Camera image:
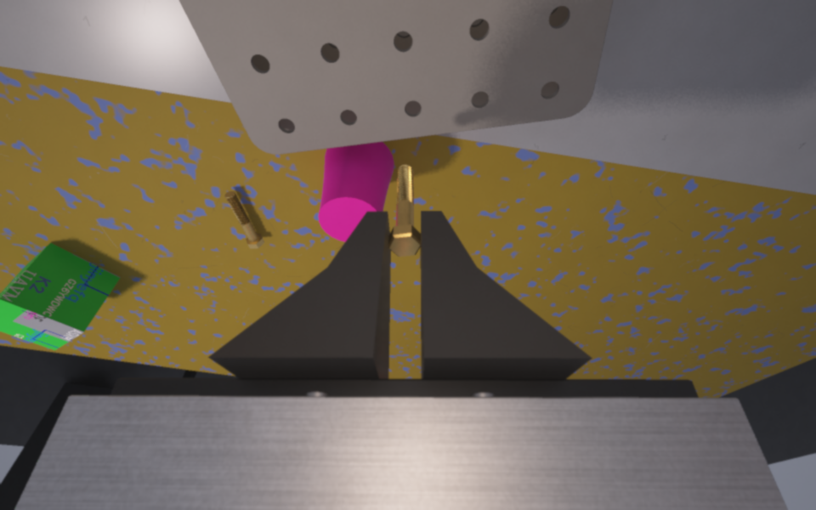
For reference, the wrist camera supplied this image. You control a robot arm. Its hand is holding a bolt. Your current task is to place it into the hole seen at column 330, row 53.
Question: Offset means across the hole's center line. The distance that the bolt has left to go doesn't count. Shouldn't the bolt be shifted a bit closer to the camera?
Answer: Yes
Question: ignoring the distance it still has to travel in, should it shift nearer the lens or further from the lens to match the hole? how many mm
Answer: nearer the lens, 25.2 mm
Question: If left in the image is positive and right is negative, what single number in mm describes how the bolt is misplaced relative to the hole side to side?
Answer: -34.0 mm
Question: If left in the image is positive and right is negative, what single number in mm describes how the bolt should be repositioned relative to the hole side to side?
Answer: +34.0 mm
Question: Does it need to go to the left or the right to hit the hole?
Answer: left
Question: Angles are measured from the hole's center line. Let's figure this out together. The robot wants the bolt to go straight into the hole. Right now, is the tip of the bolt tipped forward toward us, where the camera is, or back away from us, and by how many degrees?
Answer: Back away from us, 3 degrees.
